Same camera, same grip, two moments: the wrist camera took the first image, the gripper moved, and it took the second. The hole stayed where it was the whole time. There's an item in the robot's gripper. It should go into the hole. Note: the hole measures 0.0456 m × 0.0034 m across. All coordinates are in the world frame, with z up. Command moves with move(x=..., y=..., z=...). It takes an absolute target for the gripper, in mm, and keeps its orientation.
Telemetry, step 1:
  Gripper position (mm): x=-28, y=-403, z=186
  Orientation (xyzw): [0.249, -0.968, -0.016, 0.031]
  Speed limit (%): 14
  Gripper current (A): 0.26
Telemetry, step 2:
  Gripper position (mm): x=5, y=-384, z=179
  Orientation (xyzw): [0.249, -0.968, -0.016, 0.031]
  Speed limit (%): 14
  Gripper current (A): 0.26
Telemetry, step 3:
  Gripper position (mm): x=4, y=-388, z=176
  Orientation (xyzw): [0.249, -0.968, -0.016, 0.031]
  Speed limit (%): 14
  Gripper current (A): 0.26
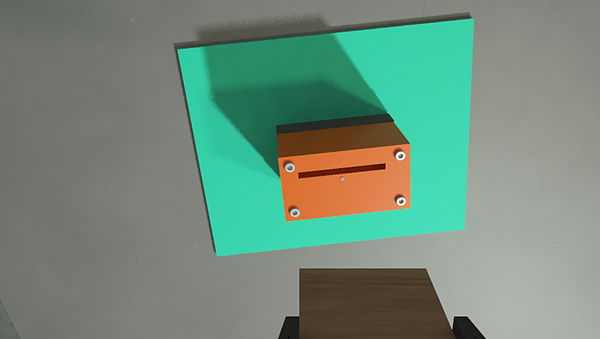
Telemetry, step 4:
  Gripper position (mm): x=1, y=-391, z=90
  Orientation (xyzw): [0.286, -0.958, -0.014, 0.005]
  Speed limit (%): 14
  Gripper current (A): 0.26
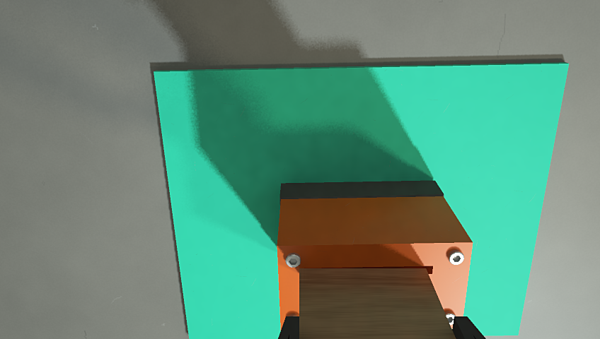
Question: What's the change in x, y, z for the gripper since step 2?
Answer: x=-4, y=-7, z=-89
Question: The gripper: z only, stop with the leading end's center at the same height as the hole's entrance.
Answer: move(x=1, y=-391, z=90)
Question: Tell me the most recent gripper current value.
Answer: 0.26 A
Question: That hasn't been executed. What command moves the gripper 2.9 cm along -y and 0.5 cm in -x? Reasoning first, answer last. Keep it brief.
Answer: Now at x=1, y=-391, z=90
Move by x=-5, y=-29, z=0
x: 1 - 5 = -4
y: -391 - 29 = -420
z: 90 + 0 = 90
=> move(x=-4, y=-420, z=90)
